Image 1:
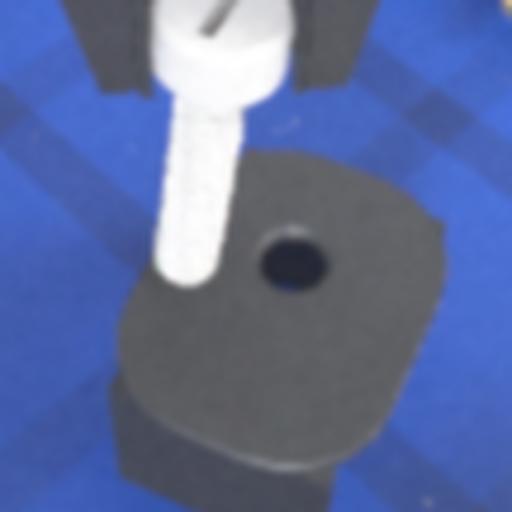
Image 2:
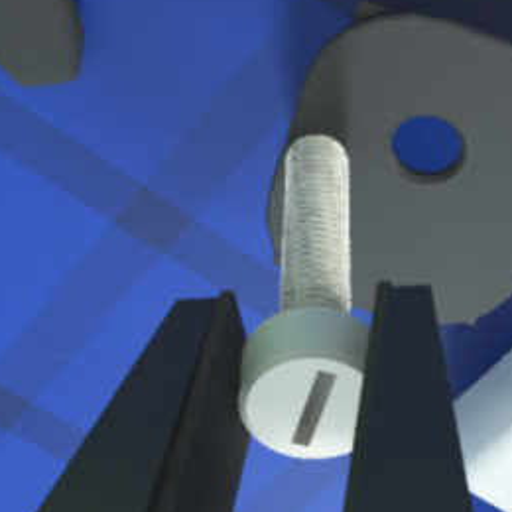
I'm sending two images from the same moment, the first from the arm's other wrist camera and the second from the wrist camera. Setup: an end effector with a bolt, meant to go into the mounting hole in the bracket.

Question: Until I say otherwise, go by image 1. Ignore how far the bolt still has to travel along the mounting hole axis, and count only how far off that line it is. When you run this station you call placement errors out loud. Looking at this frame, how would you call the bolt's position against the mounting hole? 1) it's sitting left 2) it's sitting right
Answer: 1
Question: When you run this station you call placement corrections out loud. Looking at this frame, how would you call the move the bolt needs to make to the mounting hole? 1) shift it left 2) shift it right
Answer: 2
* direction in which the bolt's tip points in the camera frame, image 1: [-0.11, 0.60, 0.79]
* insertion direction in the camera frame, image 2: [-0.01, -0.67, 0.75]
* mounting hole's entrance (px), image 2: (425, 149)
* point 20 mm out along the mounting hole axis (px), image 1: (300, 173)
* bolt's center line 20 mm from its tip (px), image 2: (316, 245)
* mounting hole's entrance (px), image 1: (293, 259)
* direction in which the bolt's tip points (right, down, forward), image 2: [-0.11, -0.65, 0.75]
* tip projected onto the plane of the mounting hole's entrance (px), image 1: (186, 260)
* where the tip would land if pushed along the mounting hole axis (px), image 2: (317, 157)
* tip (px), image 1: (186, 258)
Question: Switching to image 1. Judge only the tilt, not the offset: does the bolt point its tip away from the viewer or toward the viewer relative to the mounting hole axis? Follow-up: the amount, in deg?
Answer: 1° toward
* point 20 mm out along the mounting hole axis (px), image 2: (418, 237)
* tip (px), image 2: (317, 159)
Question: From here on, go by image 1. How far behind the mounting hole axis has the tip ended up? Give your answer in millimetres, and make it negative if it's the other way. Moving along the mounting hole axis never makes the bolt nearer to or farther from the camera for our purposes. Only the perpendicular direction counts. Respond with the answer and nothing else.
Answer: -0.7
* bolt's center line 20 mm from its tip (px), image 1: (199, 171)
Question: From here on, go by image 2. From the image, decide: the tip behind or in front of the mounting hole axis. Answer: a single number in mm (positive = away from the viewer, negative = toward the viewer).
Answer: 3.8
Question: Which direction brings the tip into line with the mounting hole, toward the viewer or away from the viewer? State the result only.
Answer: toward
